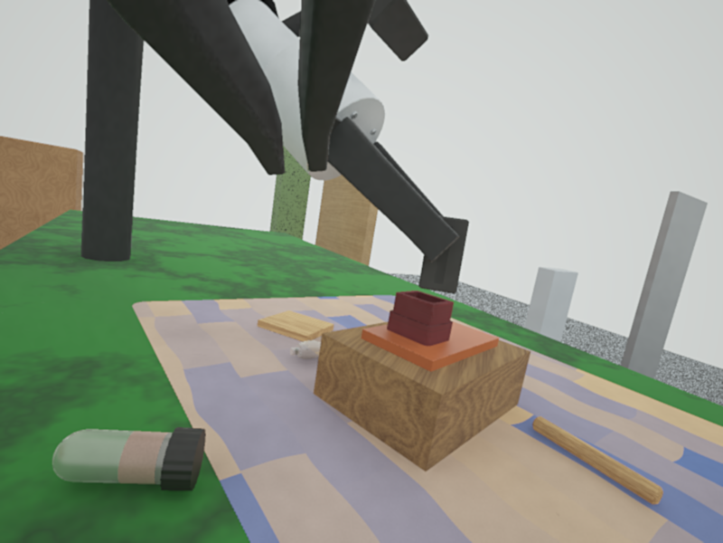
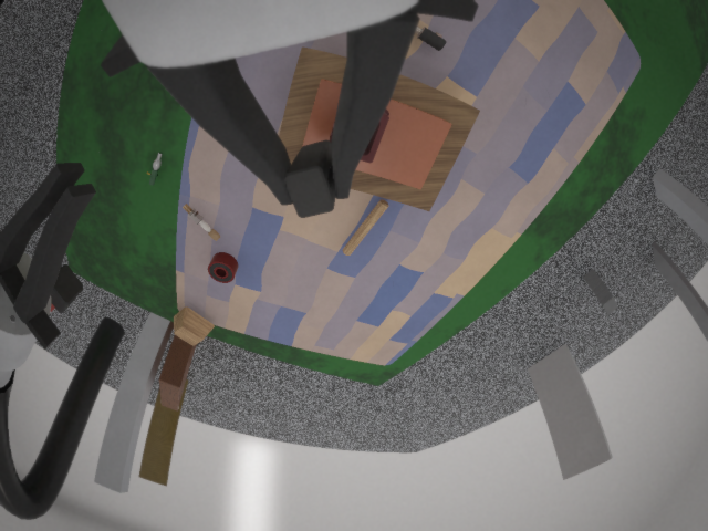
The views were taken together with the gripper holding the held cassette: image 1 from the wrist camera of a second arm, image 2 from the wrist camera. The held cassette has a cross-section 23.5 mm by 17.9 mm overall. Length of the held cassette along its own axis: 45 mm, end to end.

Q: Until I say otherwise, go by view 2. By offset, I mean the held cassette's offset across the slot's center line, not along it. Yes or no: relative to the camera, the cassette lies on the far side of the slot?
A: Yes
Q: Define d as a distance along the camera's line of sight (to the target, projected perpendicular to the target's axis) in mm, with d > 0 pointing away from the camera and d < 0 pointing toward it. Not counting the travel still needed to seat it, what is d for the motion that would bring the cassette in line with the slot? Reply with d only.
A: -13.7
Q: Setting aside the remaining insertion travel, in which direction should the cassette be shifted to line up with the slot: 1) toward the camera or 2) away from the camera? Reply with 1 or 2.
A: 1
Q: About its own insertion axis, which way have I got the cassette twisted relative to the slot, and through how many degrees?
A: Counterclockwise, through 31 degrees.
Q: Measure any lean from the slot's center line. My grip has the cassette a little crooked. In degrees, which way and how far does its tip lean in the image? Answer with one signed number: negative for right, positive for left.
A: -3°
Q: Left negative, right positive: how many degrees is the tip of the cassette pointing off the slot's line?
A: 3°
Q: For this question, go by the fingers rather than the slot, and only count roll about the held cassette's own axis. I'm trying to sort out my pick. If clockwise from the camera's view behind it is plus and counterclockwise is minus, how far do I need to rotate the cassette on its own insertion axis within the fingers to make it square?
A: 11°
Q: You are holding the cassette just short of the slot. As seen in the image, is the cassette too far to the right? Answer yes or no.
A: No
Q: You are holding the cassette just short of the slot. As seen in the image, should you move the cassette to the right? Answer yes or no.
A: Yes
